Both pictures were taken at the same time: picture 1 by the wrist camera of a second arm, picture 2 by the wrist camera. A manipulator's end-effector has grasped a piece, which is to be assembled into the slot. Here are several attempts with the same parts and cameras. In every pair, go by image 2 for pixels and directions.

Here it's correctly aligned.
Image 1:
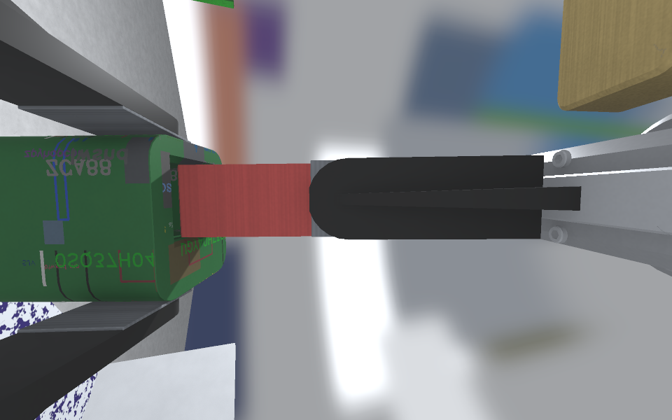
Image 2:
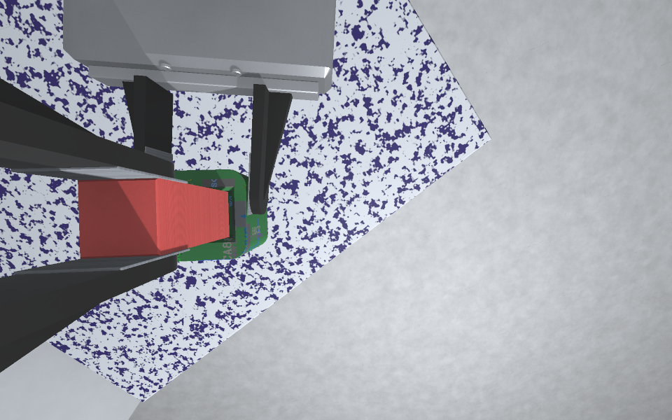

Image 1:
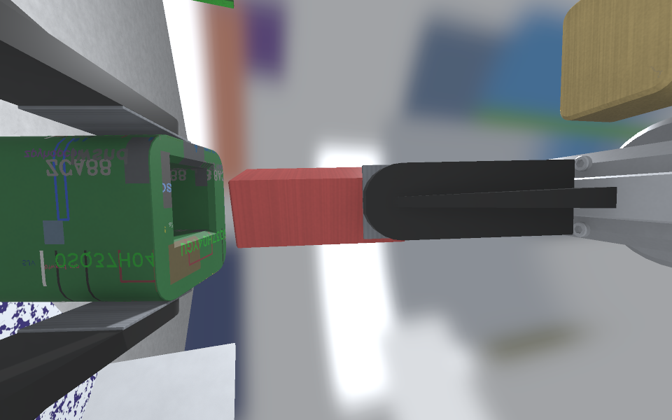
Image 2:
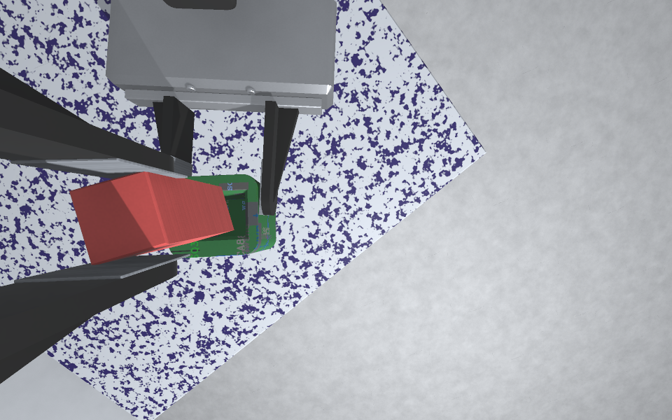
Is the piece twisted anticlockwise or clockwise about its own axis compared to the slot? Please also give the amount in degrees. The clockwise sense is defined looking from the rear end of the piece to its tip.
14 degrees anticlockwise
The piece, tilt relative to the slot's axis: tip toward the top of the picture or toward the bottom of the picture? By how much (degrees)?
5 degrees up
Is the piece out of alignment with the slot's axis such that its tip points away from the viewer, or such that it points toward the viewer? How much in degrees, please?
2 degrees away
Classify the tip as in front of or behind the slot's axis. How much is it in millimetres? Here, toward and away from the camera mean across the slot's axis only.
1.8 mm behind
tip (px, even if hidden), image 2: (206, 214)
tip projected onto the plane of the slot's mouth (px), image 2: (218, 216)
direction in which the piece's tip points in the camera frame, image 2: [-0.04, 0.00, 1.00]

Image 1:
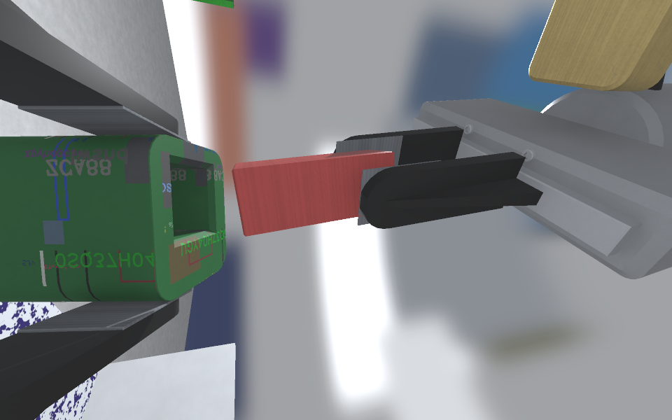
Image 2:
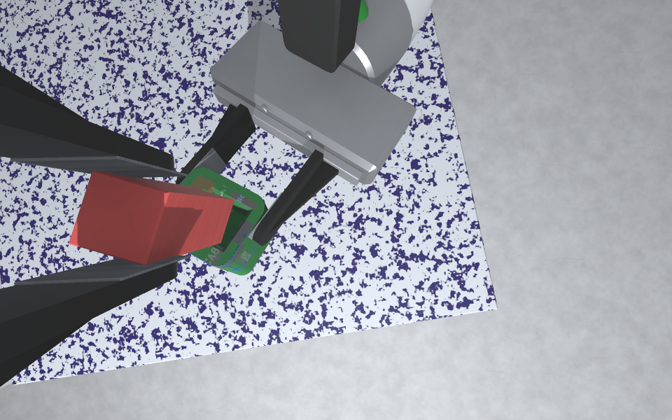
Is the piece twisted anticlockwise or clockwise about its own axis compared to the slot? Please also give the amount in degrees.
12 degrees anticlockwise
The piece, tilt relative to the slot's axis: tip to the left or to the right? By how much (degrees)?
1 degree right
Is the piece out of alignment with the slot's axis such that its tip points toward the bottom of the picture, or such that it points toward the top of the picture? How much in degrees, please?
19 degrees up
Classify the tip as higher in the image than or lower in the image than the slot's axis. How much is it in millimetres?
2.5 mm lower
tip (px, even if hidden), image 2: (206, 214)
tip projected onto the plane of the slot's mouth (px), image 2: (216, 222)
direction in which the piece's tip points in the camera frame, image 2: [-0.04, 0.00, 1.00]

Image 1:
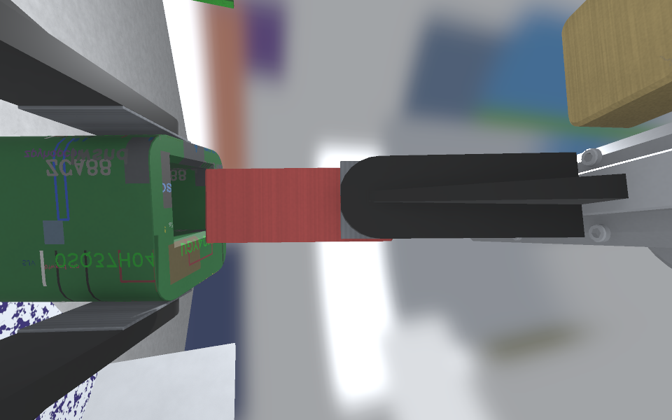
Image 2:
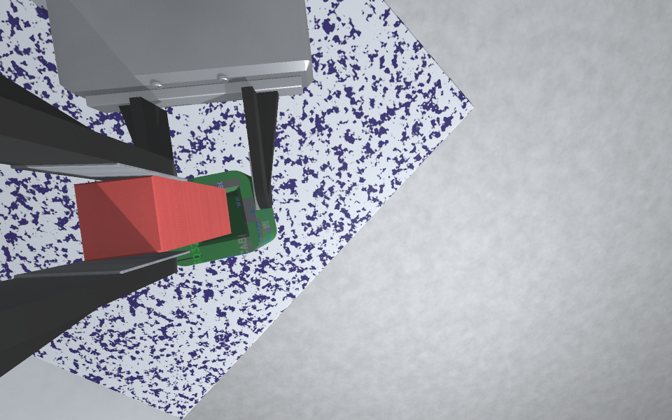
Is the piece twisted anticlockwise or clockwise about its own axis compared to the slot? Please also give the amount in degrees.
4 degrees clockwise
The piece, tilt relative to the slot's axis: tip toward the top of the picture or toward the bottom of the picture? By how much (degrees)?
1 degree up
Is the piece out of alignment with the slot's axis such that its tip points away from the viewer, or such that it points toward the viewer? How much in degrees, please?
0 degrees
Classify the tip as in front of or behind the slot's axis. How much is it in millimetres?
2.5 mm behind
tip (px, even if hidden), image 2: (206, 213)
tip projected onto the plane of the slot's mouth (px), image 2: (213, 213)
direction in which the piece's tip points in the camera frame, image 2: [-0.05, -0.01, 1.00]
